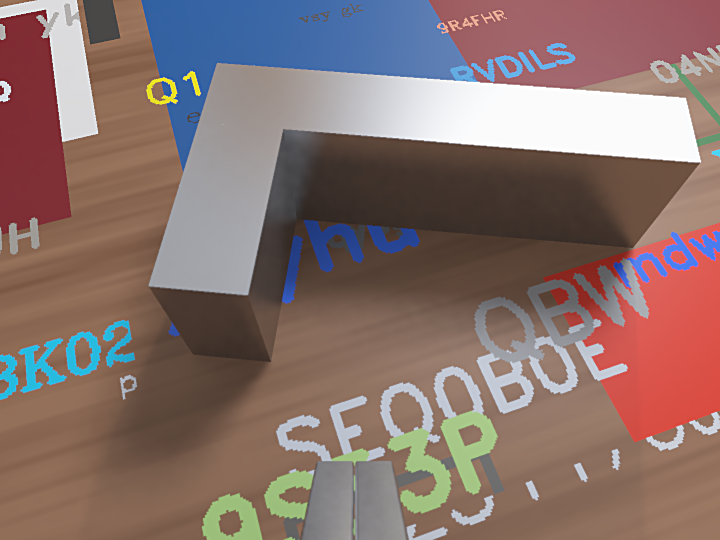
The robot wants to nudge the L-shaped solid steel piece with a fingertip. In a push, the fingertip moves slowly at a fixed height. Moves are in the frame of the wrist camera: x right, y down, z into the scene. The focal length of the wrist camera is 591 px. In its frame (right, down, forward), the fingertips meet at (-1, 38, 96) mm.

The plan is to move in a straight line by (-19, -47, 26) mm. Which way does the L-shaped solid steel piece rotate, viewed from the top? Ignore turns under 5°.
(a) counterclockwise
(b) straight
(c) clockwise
c

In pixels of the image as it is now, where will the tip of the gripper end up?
(263, 222)

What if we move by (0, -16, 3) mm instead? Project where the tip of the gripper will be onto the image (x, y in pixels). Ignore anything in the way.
(354, 401)
